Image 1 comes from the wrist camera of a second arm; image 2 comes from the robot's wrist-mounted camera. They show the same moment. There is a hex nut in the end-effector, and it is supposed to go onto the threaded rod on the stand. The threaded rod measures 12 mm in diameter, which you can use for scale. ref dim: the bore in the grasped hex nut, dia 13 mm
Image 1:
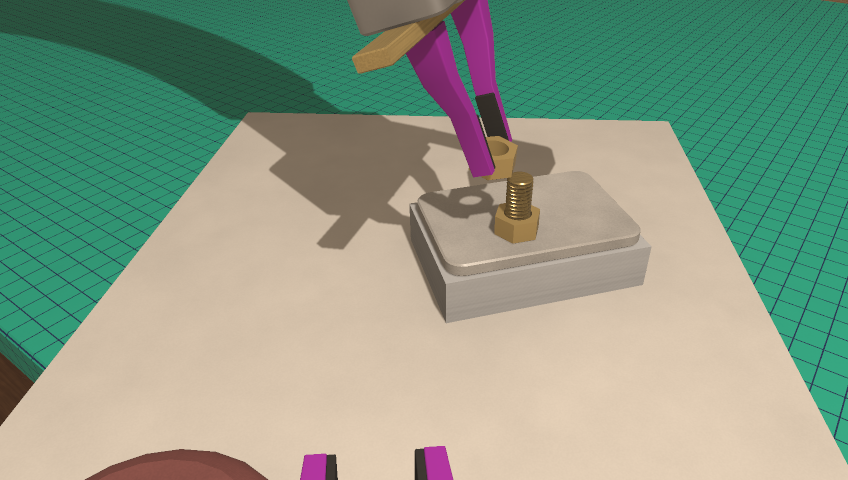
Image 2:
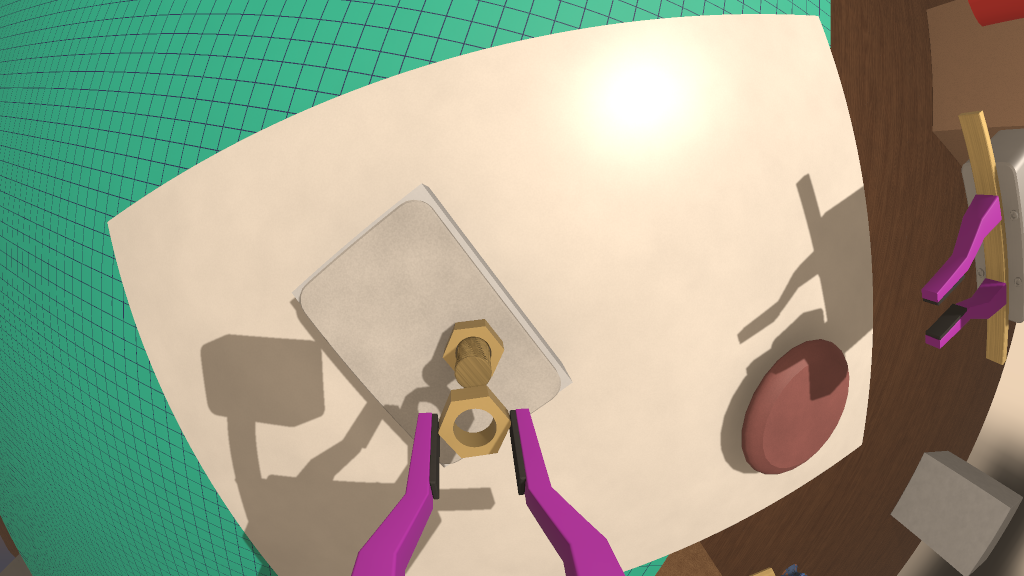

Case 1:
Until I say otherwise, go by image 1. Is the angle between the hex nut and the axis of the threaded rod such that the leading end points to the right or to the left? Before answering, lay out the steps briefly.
Leading end at [492, 167]
10 mm back along its center line: [494, 148]
If it were straight, that would be at [492, 147]
The difference has a component of 1.4 px to the right
At about 2.28 px/mm, that's 1.4 / 2.28 = 0.6 mm
Its back end leans asin(0.6 / 10) = 3° that way, so its leading end points to the left
Answer: Left
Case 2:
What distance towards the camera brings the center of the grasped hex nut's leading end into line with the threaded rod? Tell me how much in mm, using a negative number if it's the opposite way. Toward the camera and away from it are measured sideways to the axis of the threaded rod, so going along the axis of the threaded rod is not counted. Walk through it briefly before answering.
Image 1: leading end at [492, 167], threaded rod at [520, 177]
Image 2: leading end at [473, 414], threaded rod at [473, 373]
Let g be the gap along the axis, d the offset away from image 1's camera, and s the offset to the right in image 1
s ≈ -12.8 mm
In image 1 it looks 3.7 mm out along the axis: 0.87 g + 0.49 d + 0.01 s = 3.7
In image 2 it looks 0.3 mm across the axis (right is positive): -0.96 d - 0.29 s = 0.3
Solving: g = 2.4 mm, d = 3.6 mm
Answer: 3.6
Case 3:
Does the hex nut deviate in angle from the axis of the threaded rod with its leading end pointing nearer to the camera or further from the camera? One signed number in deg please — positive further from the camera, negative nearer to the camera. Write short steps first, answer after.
If it were straight, the hex nut would be seen about 62° from end-on
It's seen about 57° from end-on
Its back end leans 62 - 57 = 5° nearer to the camera, so its leading end points further from the camera
Answer: 5
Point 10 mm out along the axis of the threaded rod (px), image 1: [521, 157]
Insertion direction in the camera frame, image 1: [0.01, 0.82, 0.57]
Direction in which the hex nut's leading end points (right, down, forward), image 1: [-0.04, 0.77, 0.63]
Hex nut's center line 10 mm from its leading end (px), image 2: [474, 428]
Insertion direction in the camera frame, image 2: [-0.08, -0.17, 0.98]
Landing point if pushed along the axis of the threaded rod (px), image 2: [473, 411]
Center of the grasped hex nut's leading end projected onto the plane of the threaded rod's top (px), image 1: [491, 172]
